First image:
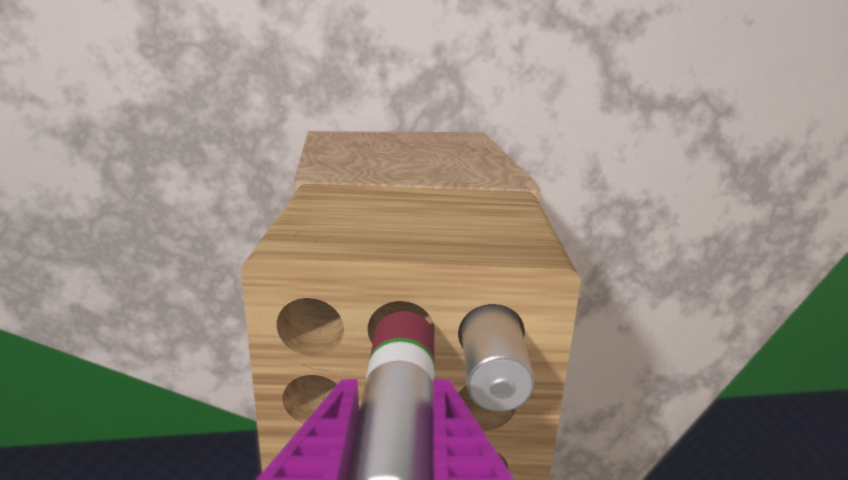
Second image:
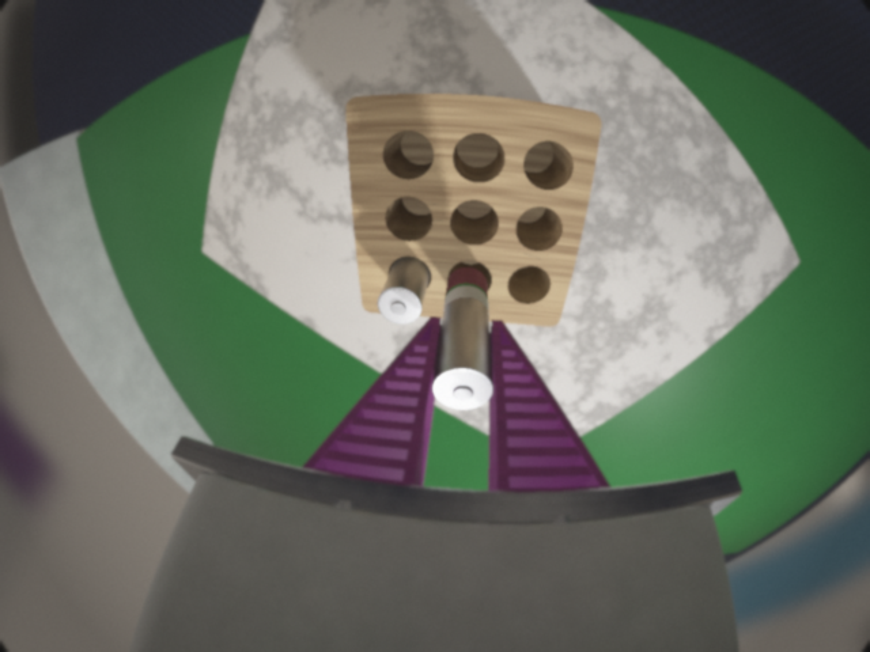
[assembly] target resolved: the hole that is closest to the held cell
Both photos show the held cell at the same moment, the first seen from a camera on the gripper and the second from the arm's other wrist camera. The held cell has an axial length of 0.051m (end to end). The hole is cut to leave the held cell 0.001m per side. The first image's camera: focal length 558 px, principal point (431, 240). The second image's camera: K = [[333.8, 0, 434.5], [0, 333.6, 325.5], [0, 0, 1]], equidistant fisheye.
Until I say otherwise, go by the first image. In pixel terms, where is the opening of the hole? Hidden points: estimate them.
(401, 330)
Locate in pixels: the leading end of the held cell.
(404, 336)
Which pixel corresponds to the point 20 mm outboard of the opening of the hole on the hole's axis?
(396, 381)
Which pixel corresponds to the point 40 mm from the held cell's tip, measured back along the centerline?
(391, 464)
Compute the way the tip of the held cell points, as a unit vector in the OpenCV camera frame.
[0.01, -0.39, 0.92]
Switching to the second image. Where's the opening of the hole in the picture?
(469, 280)
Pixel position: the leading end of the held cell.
(466, 284)
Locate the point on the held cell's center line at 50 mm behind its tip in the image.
(463, 391)
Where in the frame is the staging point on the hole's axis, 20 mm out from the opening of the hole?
(468, 311)
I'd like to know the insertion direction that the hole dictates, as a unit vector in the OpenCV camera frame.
[0.10, -0.60, 0.79]
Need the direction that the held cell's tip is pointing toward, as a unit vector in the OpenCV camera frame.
[0.09, -0.60, 0.79]
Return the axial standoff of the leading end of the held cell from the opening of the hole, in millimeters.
3.0 mm
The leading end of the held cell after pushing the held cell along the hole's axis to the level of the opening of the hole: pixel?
(467, 280)
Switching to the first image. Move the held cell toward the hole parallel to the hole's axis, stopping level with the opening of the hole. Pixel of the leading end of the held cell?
(405, 329)
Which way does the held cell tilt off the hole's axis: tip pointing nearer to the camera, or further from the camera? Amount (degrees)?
0°
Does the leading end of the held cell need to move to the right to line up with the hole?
No
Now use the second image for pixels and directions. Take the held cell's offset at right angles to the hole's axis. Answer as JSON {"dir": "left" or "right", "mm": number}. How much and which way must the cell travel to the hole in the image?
{"dir": "right", "mm": 1.0}
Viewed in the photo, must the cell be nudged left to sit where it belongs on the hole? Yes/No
No
